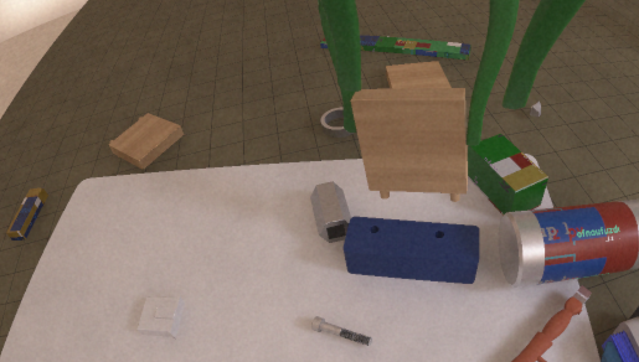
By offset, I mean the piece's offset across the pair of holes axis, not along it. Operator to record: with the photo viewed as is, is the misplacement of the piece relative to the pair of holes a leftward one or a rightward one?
Rightward
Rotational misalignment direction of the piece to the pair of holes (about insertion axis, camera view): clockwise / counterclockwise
clockwise
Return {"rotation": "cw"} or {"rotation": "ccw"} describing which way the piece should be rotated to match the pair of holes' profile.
{"rotation": "ccw"}
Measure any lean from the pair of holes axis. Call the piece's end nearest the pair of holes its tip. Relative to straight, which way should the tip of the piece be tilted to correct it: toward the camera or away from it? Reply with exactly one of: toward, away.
away
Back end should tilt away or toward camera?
toward
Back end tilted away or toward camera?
away
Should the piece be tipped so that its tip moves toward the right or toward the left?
Its tip should move toward the left.
